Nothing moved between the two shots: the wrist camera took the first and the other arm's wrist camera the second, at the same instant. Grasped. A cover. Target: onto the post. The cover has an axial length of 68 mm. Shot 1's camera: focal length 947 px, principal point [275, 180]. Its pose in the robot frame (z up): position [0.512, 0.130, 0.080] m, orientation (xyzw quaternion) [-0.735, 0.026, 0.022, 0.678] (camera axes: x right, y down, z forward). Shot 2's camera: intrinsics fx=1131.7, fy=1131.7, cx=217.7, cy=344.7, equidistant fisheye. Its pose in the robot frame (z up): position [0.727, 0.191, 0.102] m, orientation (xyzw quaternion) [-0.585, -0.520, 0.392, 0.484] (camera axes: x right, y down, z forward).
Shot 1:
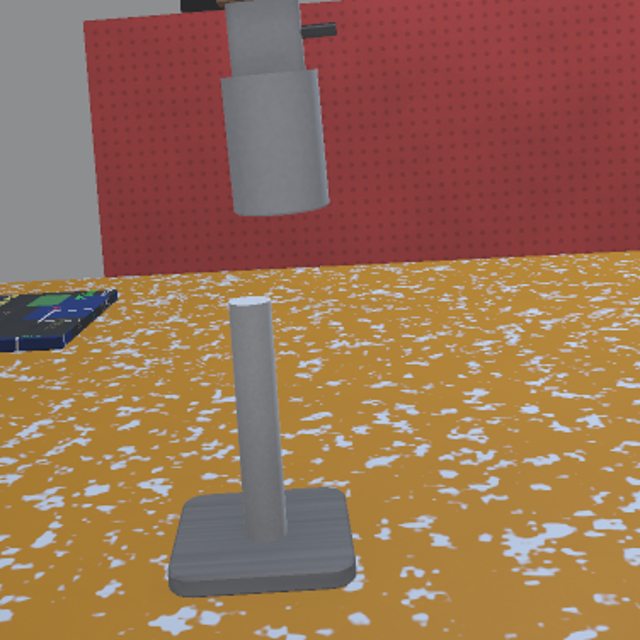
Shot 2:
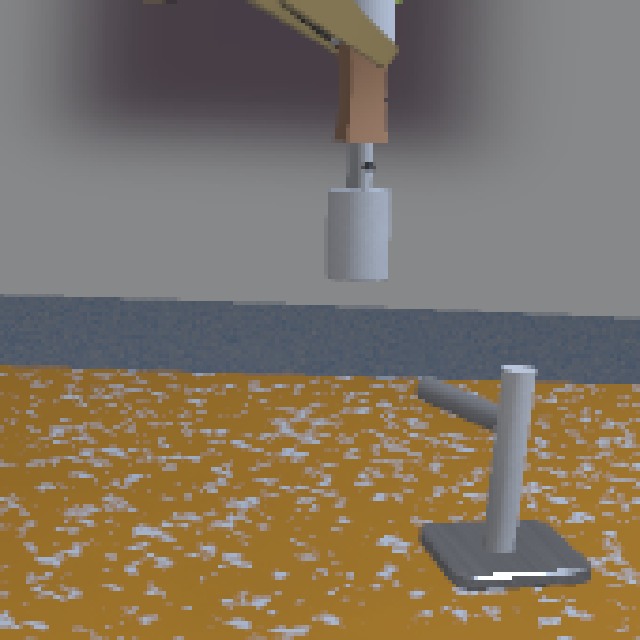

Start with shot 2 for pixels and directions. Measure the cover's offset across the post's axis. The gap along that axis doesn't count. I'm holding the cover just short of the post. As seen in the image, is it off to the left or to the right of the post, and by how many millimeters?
To the left, 36 mm
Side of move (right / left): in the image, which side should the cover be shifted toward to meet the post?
Right
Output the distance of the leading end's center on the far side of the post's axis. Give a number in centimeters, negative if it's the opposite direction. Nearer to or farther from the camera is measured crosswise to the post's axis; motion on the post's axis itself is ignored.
-2.1
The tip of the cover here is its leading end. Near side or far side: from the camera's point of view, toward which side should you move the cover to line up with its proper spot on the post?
Far side
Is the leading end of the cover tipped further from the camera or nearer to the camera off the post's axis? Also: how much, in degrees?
1° nearer
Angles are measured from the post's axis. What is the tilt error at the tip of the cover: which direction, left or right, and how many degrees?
Right, 2°
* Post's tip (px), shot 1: [249, 300]
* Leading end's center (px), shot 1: [281, 208]
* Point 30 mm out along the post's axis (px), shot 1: [237, 129]
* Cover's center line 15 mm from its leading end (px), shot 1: [270, 94]
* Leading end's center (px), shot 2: [355, 277]
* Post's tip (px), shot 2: [519, 368]
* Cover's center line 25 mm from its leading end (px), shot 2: [360, 152]
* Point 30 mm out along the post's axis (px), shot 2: [532, 232]
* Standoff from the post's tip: 2.0 cm
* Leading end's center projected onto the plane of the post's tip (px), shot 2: [348, 376]
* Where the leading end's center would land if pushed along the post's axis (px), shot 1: [292, 360]
